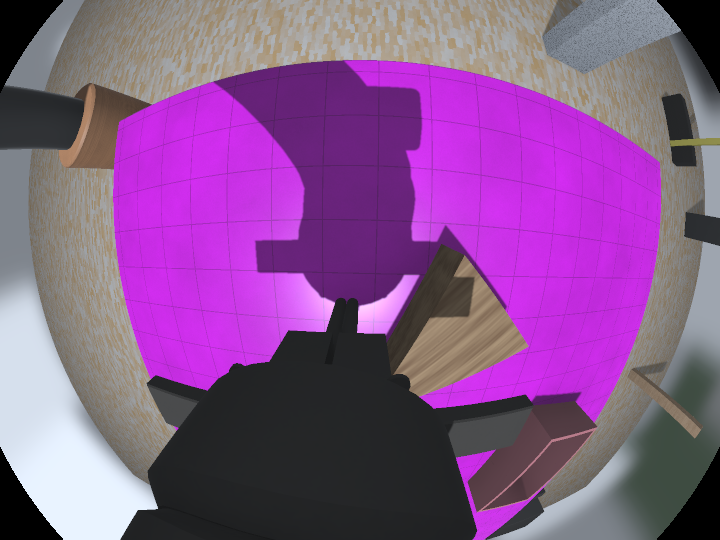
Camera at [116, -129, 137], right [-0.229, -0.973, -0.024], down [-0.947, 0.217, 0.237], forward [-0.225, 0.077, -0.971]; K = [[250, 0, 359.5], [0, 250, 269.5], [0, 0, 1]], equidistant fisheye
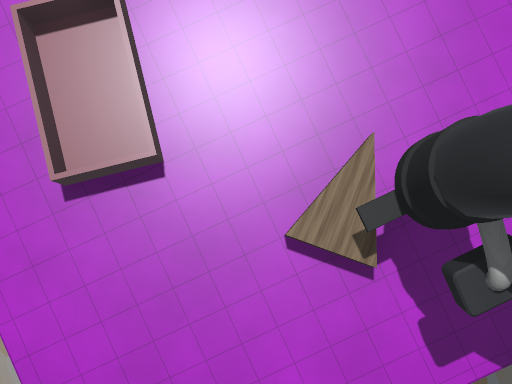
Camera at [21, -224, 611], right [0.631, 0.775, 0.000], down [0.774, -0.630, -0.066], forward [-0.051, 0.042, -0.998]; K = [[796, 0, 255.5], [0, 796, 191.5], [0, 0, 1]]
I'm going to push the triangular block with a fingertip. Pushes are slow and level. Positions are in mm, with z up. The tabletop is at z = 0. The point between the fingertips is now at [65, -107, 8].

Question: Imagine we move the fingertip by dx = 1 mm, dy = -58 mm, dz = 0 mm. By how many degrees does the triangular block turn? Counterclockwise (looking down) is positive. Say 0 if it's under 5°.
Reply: -24
